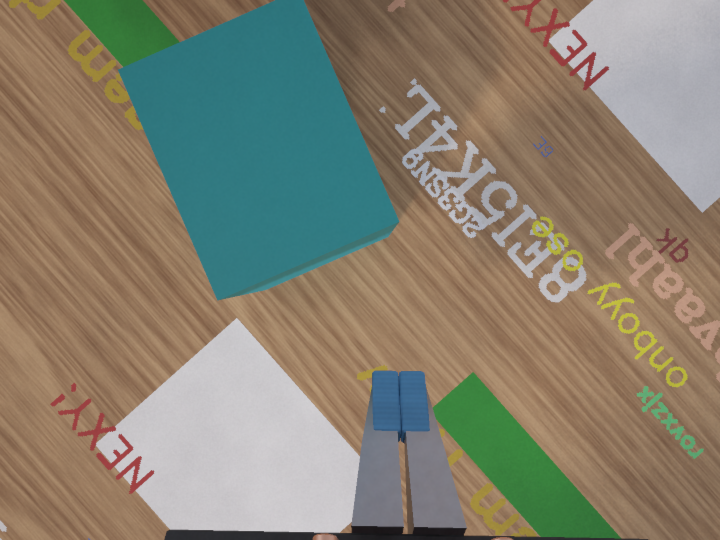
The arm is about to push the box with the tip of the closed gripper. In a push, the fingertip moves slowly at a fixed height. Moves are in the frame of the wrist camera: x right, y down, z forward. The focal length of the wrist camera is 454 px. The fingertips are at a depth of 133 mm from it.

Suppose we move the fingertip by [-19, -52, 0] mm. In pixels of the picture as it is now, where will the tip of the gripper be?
[332, 199]

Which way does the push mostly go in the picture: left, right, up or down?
up

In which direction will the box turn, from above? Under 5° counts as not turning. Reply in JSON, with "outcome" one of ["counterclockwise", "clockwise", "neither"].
{"outcome": "counterclockwise"}
